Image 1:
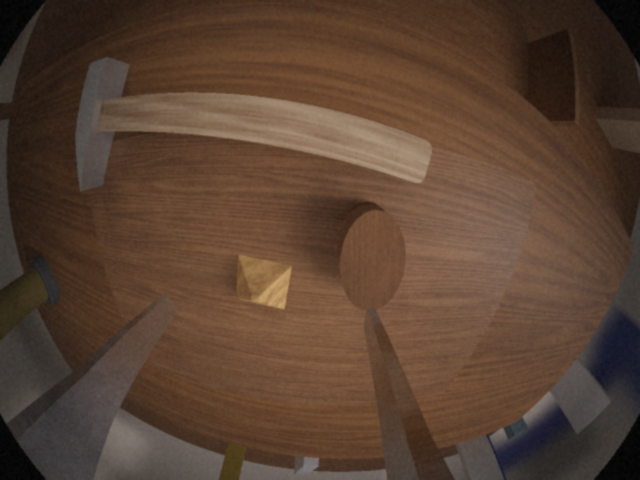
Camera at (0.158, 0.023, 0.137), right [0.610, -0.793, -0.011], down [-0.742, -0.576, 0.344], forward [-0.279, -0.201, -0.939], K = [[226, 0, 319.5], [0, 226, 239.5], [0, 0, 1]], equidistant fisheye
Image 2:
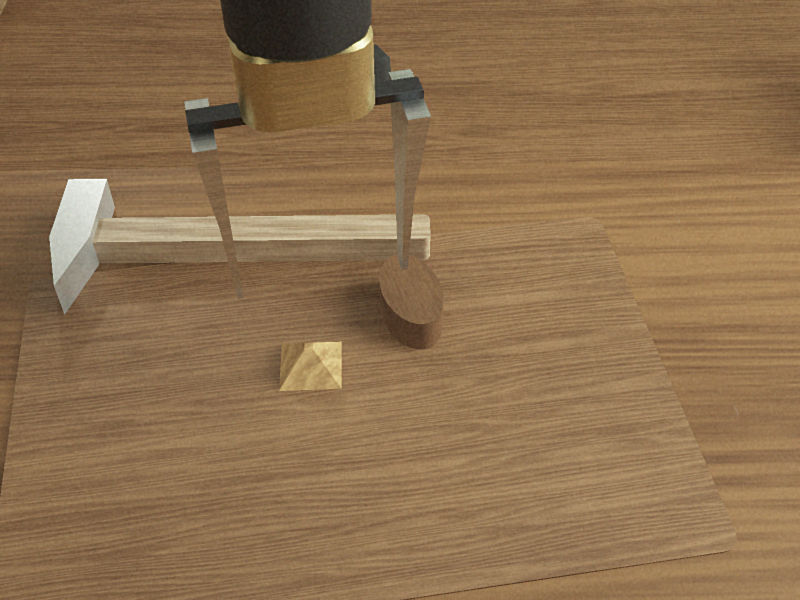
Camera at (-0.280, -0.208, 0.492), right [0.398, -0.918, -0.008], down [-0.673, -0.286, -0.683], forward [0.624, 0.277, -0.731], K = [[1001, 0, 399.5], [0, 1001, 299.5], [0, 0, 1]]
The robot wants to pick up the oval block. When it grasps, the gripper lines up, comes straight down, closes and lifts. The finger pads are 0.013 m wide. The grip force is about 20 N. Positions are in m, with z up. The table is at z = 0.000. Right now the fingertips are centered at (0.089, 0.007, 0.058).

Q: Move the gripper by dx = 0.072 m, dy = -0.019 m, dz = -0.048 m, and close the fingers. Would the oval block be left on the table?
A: Yes

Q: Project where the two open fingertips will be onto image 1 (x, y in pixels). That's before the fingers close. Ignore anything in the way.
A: (289, 194) and (446, 201)

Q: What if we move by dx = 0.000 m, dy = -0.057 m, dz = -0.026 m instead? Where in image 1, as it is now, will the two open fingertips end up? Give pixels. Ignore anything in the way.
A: (271, 330) and (419, 328)

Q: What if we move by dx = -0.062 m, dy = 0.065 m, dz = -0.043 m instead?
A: (126, 271) and (219, 282)

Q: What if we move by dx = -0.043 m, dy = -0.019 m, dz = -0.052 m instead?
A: (212, 311) and (333, 319)

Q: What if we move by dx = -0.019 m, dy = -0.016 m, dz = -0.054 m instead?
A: (220, 290) and (351, 295)
